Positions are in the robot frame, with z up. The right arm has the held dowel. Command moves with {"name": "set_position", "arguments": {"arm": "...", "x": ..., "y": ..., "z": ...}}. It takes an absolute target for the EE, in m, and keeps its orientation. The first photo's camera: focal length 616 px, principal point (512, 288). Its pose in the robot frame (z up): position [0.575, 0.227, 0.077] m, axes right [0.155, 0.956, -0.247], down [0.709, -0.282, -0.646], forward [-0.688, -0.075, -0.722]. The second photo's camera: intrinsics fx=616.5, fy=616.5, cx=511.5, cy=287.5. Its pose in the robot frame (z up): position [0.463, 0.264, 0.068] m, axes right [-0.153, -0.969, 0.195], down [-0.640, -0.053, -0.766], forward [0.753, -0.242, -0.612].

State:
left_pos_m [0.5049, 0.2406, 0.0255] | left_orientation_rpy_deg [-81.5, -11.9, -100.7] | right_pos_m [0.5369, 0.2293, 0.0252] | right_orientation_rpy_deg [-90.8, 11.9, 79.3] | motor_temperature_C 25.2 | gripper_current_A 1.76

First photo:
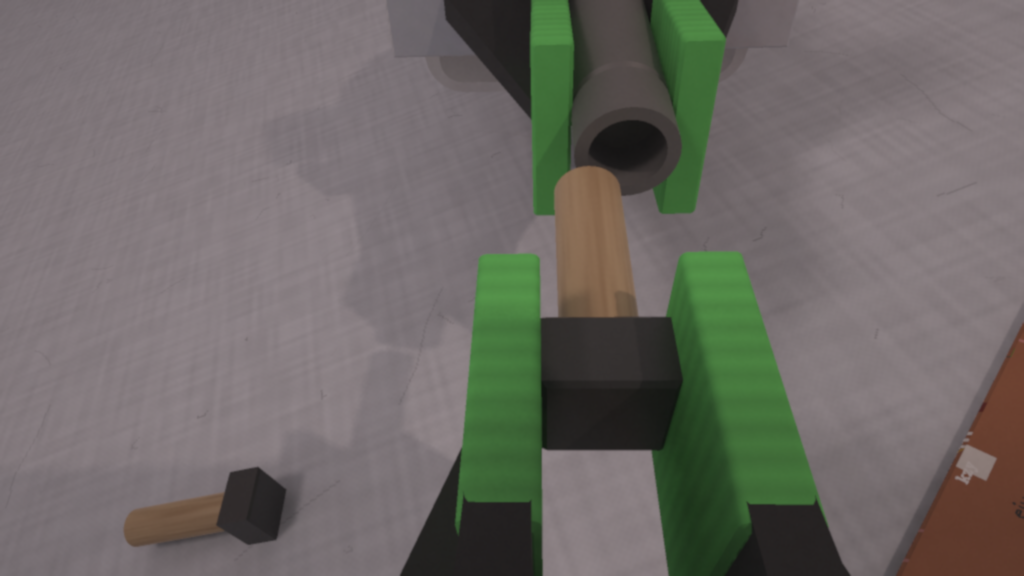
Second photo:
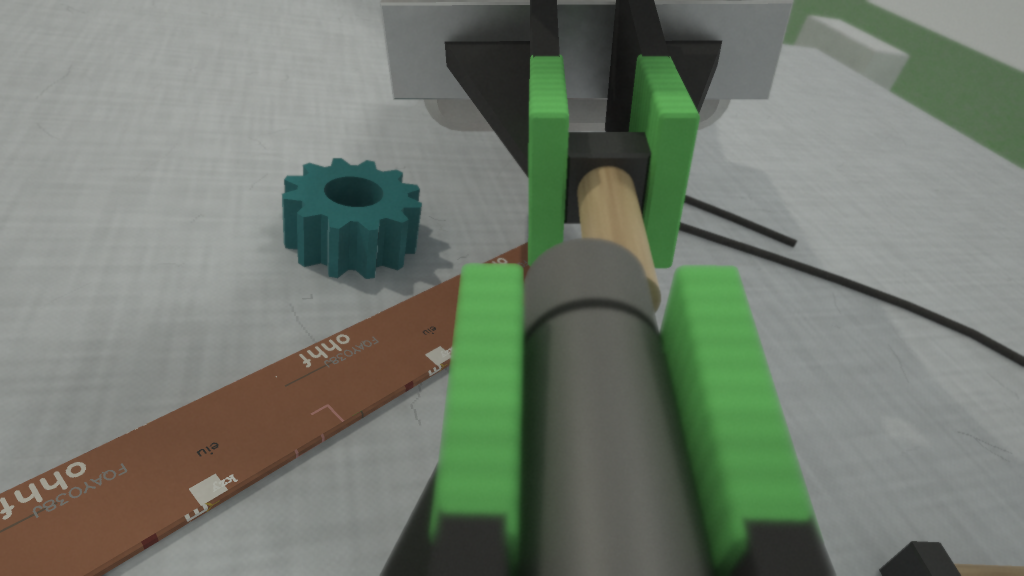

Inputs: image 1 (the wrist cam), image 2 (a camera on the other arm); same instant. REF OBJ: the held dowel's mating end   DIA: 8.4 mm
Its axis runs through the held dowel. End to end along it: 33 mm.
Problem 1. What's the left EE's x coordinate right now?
0.5049 m

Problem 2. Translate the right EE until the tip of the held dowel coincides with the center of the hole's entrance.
{"name": "set_position", "arguments": {"arm": "right", "x": 0.5354, "y": 0.2354, "z": 0.0280}}
